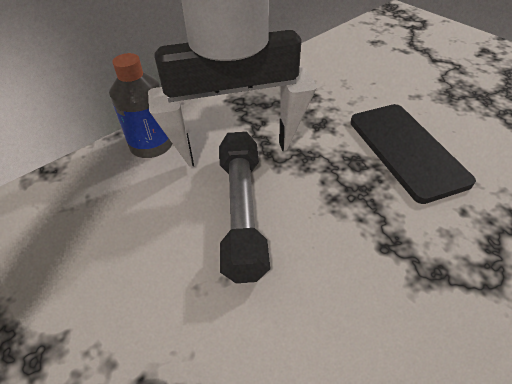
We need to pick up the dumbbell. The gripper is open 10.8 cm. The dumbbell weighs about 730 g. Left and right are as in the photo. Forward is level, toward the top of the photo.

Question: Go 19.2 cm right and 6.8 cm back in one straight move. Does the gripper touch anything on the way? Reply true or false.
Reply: true
